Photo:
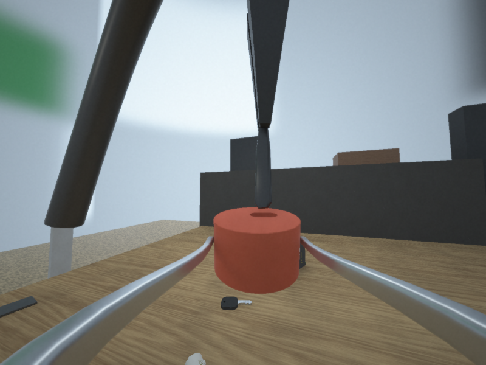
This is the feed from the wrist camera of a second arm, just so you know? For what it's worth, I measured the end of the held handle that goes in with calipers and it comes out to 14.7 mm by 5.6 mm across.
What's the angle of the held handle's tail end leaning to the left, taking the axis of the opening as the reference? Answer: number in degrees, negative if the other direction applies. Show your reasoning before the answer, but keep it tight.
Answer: Leading end at (263, 208)
50 mm back along its center line: (263, 157)
If it were straight, that would be at (263, 146)
The difference has a component of 0.3 px to the left
At about 1.15 px/mm, that's 0.3 / 1.15 = 0.3 mm
Its tail end leans asin(0.3 / 50) = 0° that way
Answer: 0
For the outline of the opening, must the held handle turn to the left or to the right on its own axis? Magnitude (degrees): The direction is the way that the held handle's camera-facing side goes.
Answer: Right, 29 degrees
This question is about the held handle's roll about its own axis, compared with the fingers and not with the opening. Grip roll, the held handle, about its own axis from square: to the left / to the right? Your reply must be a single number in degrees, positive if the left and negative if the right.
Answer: 29
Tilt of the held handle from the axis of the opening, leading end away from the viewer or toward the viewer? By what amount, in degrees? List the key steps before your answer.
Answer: If it were straight, the held handle would be seen about 77° from end-on
It's seen about 107° from end-on
Its tail end leans 107 - 77 = 30° away from the viewer, so its leading end points toward the viewer
Answer: Toward, 30 degrees
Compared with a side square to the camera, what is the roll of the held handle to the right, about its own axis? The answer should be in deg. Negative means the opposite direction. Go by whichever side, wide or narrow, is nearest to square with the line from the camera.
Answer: -24
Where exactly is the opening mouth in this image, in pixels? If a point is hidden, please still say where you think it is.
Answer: (263, 214)
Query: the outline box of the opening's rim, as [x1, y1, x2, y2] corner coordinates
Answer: [249, 212, 277, 217]
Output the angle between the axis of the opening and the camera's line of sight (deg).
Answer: 74 degrees
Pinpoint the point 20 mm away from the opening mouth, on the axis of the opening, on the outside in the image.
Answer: (263, 189)
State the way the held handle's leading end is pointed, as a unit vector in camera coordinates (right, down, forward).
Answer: [-0.05, 0.90, -0.44]
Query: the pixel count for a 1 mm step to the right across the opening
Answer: 1.3
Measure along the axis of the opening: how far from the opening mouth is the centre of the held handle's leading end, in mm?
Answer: 3.9 mm
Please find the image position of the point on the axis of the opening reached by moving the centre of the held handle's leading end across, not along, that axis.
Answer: (263, 209)
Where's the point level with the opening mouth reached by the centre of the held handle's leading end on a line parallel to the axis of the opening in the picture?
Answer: (263, 212)
